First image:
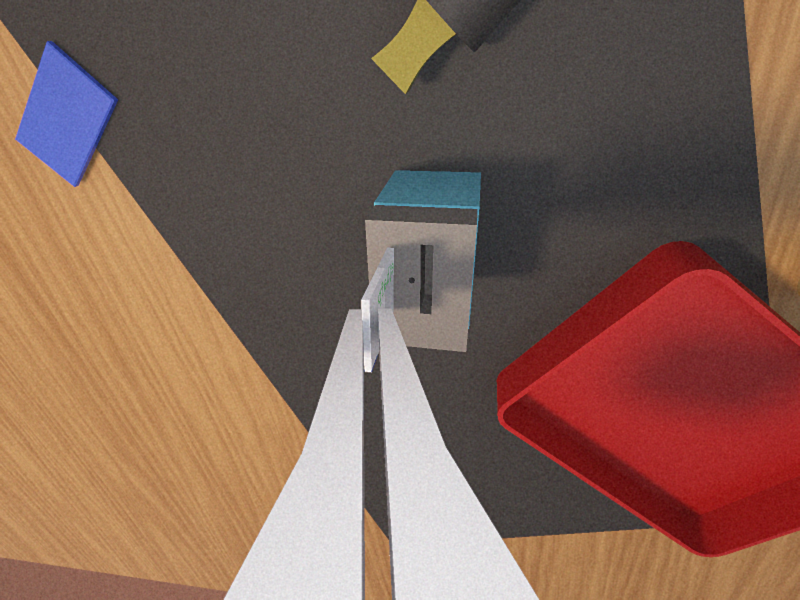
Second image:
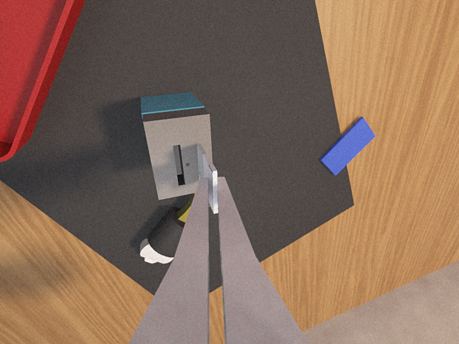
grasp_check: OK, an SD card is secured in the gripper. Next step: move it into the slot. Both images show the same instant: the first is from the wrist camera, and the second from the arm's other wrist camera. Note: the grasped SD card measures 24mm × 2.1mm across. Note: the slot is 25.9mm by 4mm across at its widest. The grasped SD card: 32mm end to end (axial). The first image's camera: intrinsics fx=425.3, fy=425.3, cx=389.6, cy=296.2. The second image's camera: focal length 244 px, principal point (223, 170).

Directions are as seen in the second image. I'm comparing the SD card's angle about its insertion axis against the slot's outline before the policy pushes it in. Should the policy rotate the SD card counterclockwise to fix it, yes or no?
Yes.

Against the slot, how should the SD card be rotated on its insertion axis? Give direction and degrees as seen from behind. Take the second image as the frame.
Anticlockwise 1.5°

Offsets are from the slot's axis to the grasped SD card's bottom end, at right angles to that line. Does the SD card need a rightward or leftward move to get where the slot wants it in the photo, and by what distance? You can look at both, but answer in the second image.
Leftward, 11.4 mm
